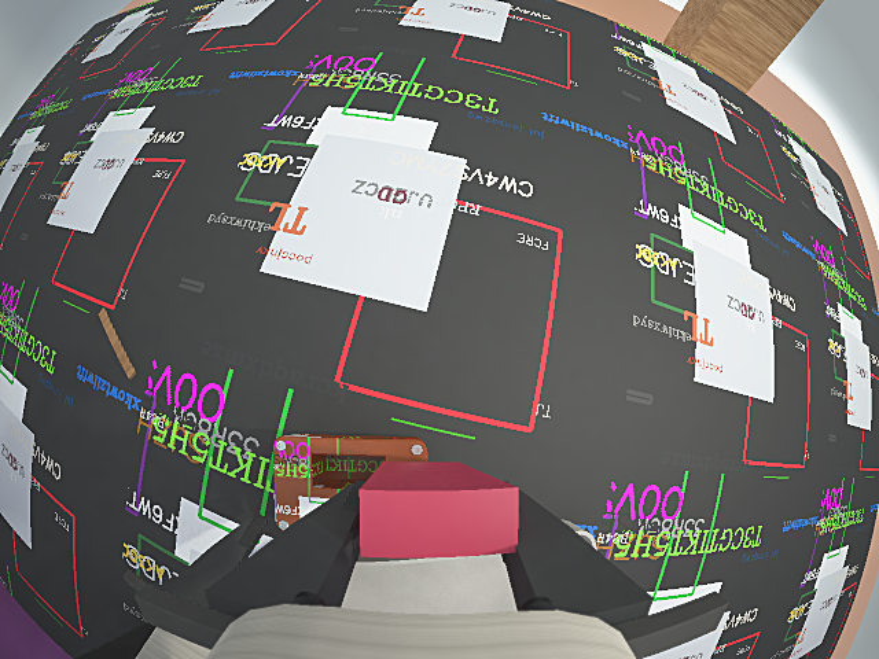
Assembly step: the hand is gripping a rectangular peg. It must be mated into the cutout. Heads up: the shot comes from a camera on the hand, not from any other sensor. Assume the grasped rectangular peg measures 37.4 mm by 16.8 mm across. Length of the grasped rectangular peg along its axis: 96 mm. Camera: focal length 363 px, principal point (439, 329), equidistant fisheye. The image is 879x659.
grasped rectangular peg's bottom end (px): (421, 478)
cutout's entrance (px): (347, 472)
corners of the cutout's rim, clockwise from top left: (311, 454), (384, 456), (384, 490), (312, 487)
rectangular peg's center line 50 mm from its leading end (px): (427, 494)
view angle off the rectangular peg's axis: 7.2 degrees
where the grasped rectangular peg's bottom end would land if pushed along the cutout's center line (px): (420, 475)
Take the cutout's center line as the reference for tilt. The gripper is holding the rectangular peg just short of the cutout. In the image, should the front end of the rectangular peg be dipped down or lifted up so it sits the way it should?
up
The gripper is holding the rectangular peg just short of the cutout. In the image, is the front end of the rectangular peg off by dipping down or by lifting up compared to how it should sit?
down
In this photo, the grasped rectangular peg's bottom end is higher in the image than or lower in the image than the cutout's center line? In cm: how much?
lower, 0.1 cm
